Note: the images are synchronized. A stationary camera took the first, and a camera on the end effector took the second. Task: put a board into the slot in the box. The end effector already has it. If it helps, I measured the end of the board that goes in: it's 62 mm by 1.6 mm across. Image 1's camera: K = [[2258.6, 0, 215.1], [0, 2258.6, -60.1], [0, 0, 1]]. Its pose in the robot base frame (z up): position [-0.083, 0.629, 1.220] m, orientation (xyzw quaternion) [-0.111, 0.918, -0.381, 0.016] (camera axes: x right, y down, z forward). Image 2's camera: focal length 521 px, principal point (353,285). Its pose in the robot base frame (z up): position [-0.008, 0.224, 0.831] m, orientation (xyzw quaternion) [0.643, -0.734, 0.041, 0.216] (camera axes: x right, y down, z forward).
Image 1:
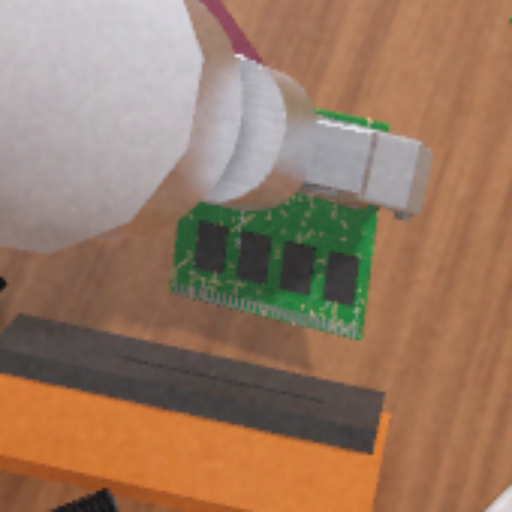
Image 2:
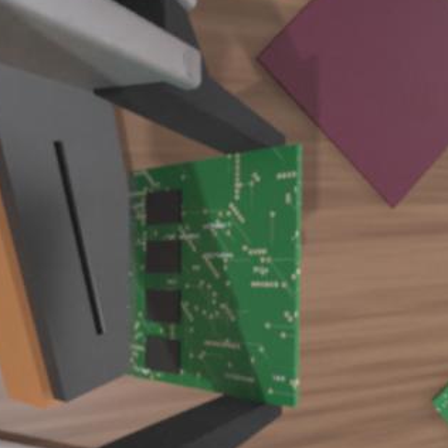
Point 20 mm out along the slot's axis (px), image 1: (232,315)
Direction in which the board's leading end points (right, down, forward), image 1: [-0.11, 0.98, 0.16]
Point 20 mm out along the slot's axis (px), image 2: (120,244)
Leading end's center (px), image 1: (264,315)
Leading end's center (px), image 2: (130,273)
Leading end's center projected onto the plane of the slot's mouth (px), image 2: (86,270)
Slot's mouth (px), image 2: (80,242)
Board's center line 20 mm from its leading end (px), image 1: (271,251)
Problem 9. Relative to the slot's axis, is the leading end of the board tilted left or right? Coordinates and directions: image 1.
Right
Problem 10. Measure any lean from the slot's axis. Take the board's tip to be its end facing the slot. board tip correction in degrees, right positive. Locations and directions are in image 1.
-3
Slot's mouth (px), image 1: (221,378)
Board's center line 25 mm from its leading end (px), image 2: (184,274)
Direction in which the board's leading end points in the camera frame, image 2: [-0.83, -0.02, 0.55]
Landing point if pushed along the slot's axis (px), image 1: (251,385)
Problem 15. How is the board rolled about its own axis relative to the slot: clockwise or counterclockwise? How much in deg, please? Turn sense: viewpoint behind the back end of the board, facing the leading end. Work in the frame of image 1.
15 degrees clockwise
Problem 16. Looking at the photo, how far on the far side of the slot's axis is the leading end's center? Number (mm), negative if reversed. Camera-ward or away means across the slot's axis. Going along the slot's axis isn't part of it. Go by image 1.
-0.6
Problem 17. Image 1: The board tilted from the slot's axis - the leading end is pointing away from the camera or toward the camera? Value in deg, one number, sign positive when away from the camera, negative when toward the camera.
2
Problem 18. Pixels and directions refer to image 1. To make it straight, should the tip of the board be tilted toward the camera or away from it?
The tip should be tilted 2° toward the camera.
